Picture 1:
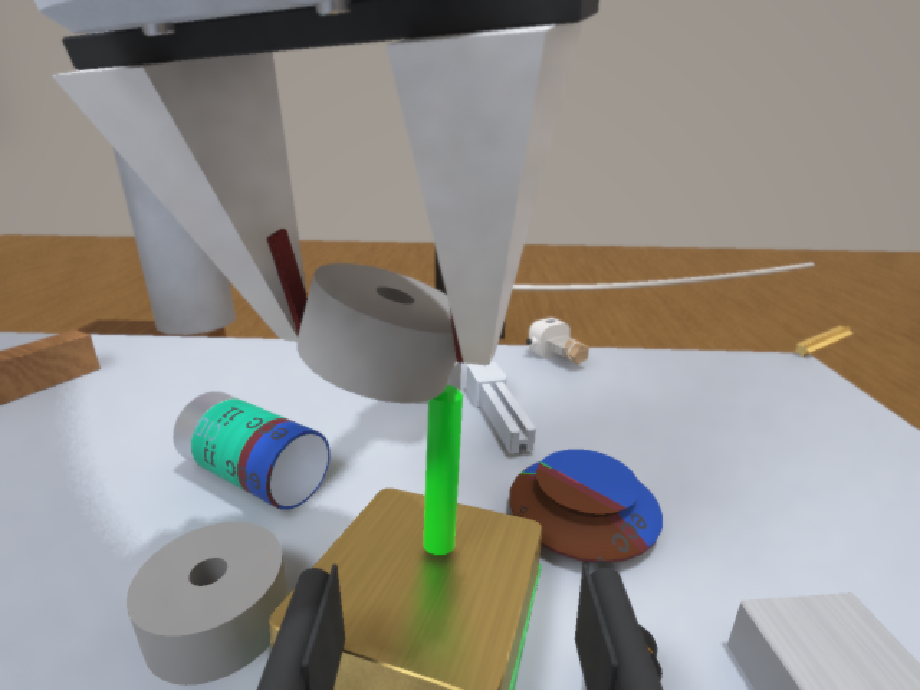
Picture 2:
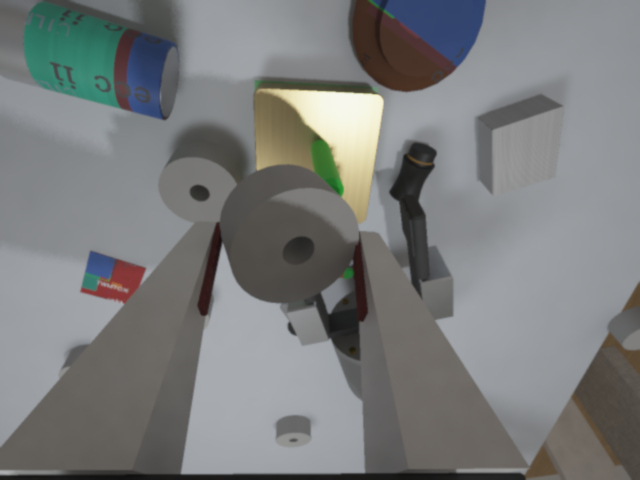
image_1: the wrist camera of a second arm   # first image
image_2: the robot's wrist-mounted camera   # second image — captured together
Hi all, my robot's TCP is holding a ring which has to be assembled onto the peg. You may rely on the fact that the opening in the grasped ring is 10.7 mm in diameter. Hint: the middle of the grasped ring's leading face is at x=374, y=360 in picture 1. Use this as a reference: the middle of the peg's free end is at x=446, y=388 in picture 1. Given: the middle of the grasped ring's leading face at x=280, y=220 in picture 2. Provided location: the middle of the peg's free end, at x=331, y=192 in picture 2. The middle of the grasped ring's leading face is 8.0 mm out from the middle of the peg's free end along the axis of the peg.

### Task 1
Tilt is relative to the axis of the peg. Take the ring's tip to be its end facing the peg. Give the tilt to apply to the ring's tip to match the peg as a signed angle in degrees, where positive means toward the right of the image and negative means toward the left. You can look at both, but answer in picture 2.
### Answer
+17°
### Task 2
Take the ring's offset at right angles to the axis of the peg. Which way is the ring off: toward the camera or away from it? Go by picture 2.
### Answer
Away from the camera, 5 mm.
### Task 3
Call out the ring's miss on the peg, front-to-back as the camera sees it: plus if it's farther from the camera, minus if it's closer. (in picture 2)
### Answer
+5 mm
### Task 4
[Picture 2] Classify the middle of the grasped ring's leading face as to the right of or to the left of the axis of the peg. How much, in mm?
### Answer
left, 20 mm
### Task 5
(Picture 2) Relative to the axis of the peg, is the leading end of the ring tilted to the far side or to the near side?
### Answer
near side
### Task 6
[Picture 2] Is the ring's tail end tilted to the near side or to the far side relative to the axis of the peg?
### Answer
far side
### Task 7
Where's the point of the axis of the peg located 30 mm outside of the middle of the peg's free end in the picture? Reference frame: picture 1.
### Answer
x=451, y=284
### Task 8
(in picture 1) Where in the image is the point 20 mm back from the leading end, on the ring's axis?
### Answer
x=395, y=295
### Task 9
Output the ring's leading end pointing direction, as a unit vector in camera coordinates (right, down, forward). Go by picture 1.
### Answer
[-0.34, 0.87, 0.35]
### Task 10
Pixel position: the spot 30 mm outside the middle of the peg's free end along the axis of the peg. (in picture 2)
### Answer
x=342, y=234
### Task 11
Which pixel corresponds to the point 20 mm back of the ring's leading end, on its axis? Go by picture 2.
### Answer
x=298, y=250
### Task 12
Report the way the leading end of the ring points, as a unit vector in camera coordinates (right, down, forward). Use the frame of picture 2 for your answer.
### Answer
[-0.38, -0.51, 0.77]
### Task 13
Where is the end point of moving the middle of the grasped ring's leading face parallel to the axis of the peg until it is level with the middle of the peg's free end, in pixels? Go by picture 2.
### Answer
x=280, y=210
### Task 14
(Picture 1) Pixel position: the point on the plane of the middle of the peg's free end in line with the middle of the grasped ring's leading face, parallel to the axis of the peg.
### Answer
x=374, y=387
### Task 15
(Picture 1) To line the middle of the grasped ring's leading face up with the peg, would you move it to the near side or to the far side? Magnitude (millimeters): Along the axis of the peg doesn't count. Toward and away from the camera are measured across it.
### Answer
0 mm
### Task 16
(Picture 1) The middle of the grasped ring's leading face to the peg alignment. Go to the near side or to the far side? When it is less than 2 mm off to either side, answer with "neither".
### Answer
neither
